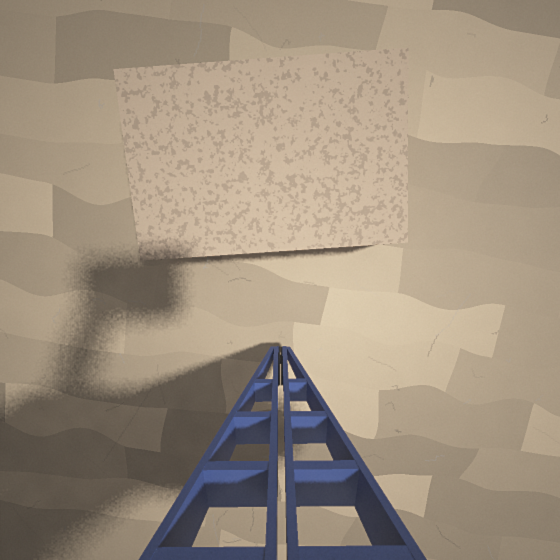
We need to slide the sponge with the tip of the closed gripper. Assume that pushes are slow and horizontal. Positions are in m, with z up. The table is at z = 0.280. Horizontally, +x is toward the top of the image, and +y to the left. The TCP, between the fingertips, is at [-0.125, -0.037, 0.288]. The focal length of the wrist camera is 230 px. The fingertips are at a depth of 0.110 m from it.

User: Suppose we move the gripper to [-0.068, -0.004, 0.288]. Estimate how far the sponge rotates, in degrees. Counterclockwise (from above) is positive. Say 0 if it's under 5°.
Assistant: -13

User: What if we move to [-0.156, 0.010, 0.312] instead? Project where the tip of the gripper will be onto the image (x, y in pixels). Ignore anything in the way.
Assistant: [159, 452]

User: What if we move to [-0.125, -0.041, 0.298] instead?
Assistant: [290, 360]

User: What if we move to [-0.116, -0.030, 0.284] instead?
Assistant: [264, 329]

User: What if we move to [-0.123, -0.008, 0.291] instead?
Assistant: [218, 348]

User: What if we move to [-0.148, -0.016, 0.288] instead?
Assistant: [236, 394]
